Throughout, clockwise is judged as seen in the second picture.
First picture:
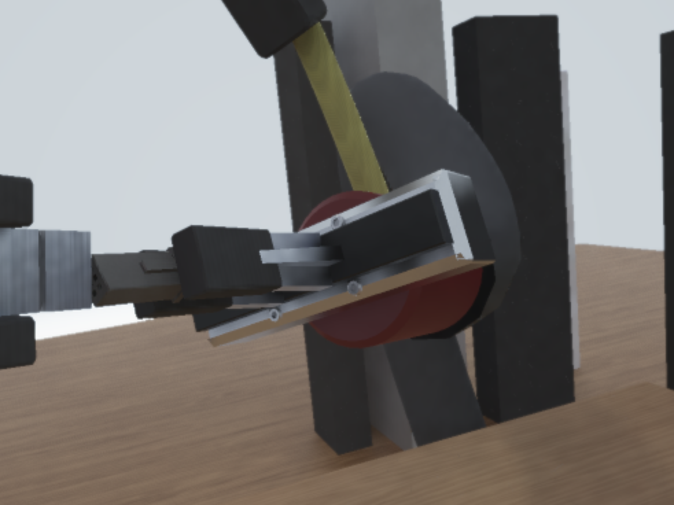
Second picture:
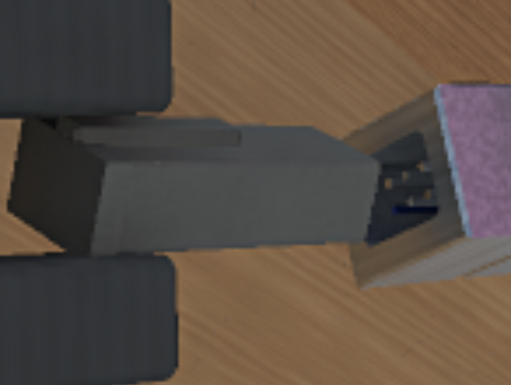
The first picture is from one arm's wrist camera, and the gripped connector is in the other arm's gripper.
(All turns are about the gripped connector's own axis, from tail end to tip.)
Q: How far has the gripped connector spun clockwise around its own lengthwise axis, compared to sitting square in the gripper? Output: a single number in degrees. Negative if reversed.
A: 20

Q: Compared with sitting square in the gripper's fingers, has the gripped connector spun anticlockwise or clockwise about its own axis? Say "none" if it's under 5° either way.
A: Clockwise

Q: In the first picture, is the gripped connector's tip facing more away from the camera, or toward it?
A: Toward
